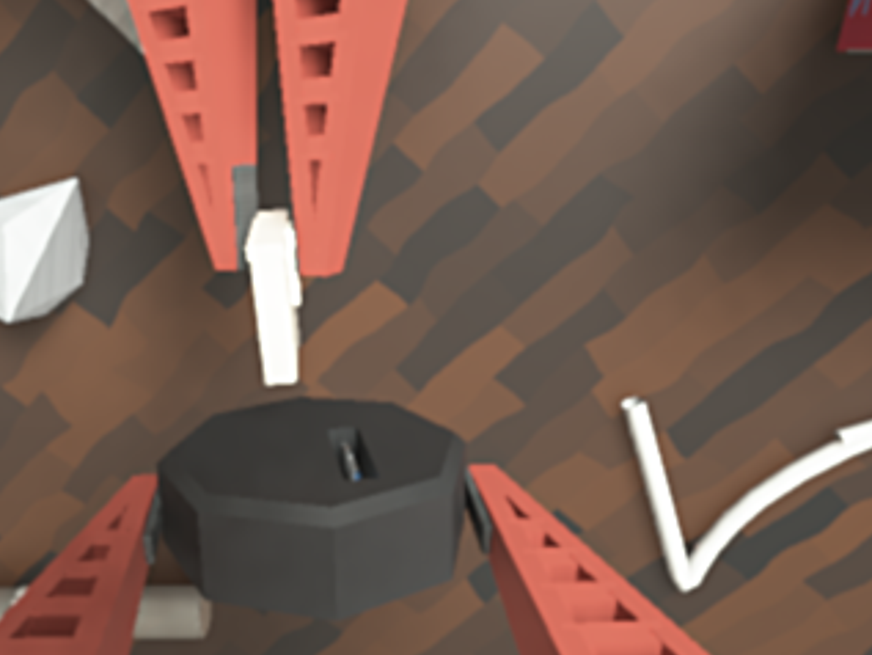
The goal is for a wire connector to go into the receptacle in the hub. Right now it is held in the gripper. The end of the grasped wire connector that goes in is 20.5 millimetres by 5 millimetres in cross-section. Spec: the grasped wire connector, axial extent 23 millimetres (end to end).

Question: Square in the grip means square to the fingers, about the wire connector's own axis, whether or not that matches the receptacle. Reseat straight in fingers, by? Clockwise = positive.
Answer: +31°

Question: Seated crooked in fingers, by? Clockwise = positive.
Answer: -31°

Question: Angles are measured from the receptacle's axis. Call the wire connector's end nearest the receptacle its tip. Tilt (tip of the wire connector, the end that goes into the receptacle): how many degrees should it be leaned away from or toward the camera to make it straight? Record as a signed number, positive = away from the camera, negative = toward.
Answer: -9°

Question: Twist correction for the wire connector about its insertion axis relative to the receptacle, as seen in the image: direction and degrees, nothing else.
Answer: counterclockwise 6°

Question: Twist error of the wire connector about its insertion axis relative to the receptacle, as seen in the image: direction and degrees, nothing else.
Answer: clockwise 6°

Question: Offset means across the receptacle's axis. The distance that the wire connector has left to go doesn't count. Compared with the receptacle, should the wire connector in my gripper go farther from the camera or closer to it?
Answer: It should go closer to the camera.

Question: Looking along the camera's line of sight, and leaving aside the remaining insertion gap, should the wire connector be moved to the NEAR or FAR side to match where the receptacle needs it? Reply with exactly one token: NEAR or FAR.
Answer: NEAR

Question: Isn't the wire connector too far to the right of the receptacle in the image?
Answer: No

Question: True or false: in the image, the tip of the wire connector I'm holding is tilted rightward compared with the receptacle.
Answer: True
